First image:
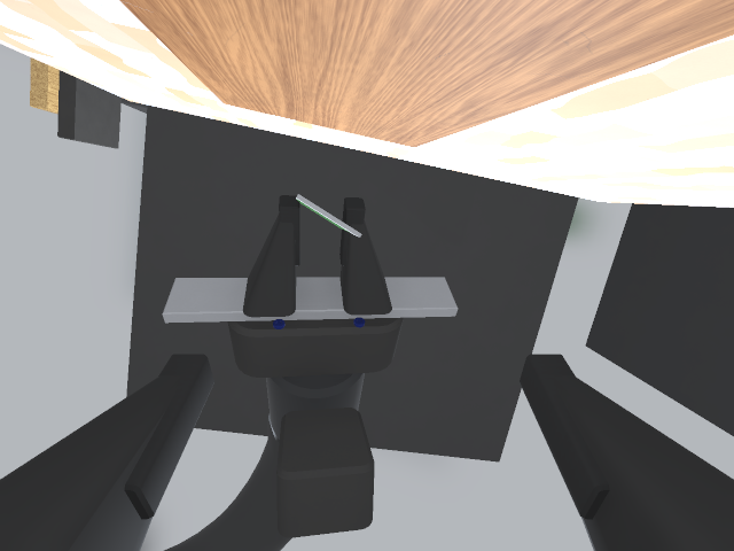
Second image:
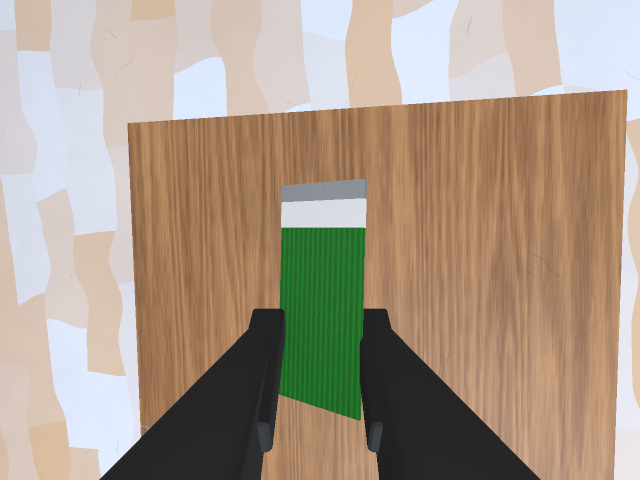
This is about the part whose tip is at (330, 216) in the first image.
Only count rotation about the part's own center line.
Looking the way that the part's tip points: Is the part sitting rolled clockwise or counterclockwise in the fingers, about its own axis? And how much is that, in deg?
counterclockwise, 30.8 degrees
